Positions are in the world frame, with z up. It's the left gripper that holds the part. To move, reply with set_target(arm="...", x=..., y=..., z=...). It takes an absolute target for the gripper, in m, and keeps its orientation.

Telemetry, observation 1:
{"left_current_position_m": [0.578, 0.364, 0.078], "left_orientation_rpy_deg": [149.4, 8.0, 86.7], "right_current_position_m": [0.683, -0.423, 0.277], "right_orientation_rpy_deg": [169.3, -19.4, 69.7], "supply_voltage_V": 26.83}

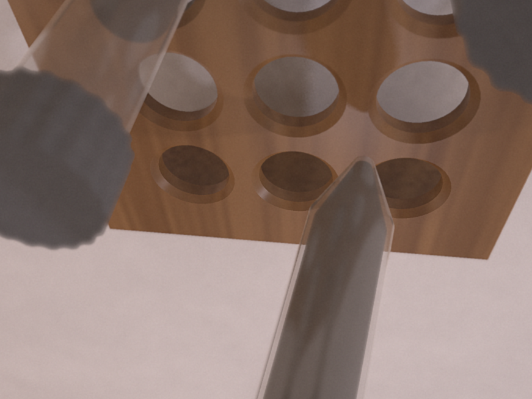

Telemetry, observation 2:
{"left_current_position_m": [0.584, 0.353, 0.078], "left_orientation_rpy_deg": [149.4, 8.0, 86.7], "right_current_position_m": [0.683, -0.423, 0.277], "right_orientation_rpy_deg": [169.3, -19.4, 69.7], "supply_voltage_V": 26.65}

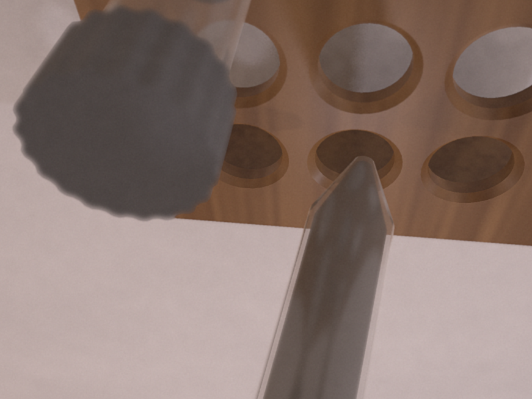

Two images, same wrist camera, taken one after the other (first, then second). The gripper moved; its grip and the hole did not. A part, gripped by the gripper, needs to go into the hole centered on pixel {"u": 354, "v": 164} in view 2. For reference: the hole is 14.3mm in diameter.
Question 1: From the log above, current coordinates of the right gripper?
[0.683, -0.423, 0.277]
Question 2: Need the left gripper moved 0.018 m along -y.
set_target(arm="left", x=0.584, y=0.335, z=0.078)
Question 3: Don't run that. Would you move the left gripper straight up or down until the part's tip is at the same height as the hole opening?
set_target(arm="left", x=0.584, y=0.353, z=0.071)
